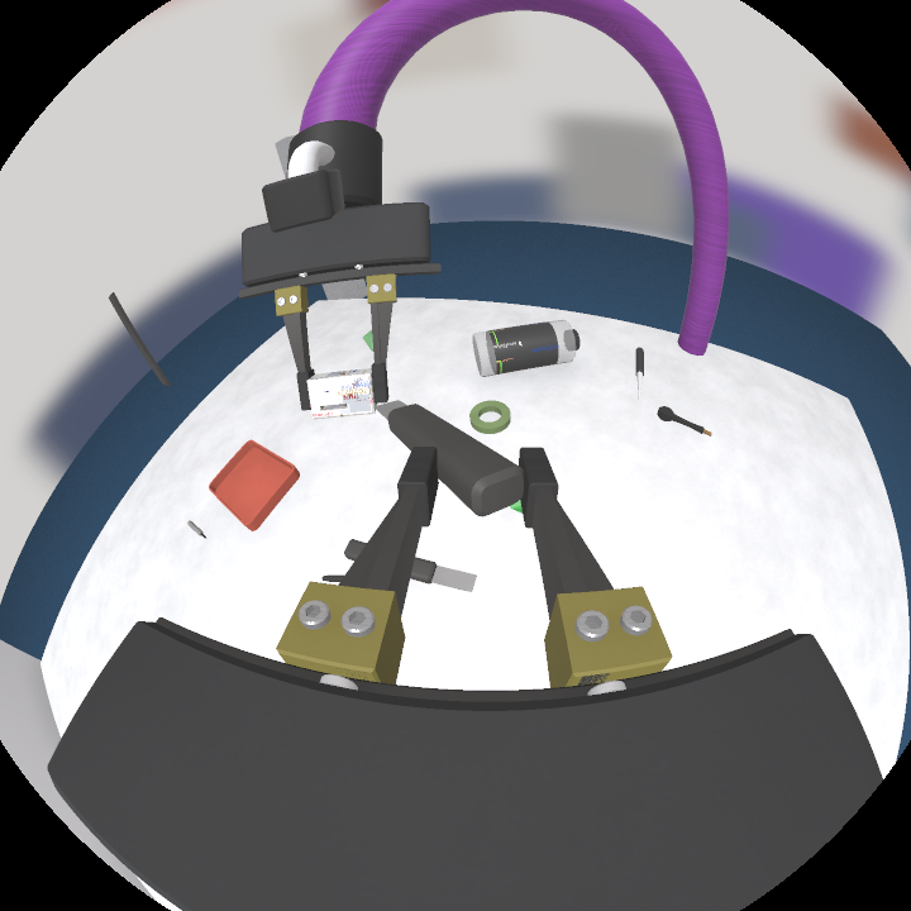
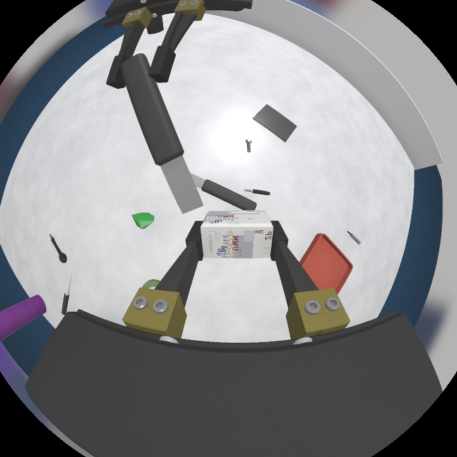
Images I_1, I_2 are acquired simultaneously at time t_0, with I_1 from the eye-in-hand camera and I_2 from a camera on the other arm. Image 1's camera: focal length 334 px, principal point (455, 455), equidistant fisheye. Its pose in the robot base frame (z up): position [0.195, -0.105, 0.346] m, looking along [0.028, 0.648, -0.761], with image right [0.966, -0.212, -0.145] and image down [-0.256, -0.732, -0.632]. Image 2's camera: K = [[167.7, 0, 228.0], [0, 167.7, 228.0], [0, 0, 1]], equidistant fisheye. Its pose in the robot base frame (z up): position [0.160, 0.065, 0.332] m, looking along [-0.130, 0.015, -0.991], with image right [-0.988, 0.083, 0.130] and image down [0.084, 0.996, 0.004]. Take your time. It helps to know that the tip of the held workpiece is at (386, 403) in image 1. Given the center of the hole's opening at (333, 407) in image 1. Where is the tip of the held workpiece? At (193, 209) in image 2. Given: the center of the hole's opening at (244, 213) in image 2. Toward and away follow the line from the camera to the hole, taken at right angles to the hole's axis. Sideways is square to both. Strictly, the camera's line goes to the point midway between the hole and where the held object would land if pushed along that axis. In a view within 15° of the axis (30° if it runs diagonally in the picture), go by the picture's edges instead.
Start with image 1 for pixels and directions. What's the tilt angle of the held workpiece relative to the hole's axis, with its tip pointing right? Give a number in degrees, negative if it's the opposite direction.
-16

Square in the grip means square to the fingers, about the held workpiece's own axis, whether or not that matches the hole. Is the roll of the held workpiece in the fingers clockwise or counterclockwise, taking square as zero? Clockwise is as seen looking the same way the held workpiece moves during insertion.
counterclockwise

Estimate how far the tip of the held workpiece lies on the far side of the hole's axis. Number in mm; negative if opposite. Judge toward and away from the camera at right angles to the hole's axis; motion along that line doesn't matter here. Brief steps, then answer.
Image 1: tip at (386, 403), hole at (333, 407)
Image 2: tip at (193, 209), hole at (244, 213)
Let g be the gap along the axis, d the offset away from image 1's camera, and s the offset to the right in image 1
s ≈ 28.2 mm
In image 1 it looks -20.5 mm out along the axis: 0.35 g + 0.92 d - 0.18 s = -20.5
In image 2 it looks 1.9 mm out along the axis: 0.94 g + 0.29 d + 0.16 s = 1.9
Solving: g = 2.7 mm, d = -17.8 mm
So: -17.8

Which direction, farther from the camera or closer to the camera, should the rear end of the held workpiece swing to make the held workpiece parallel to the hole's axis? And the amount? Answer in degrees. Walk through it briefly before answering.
Tip at (386, 403)
50 mm back along its center line: (415, 426)
If it were straight, that would be at (380, 433)
The difference has a component of 19.5 px closer to the camera
At about 2.06 px/mm, that's 19.5 / 2.06 = 9.5 mm
Its rear end leans asin(9.5 / 50) = 11° that way, so its tip points farther from the camera
So: 11° farther

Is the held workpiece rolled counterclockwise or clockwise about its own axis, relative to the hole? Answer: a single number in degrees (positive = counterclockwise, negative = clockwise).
5

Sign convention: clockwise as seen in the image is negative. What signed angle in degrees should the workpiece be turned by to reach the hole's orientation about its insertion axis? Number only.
-5
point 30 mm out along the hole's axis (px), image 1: (322, 423)
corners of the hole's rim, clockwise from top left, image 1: (320, 406), (346, 403), (347, 408), (320, 411)
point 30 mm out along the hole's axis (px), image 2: (244, 165)
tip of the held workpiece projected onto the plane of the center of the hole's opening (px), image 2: (193, 213)
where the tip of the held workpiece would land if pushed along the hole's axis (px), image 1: (386, 402)
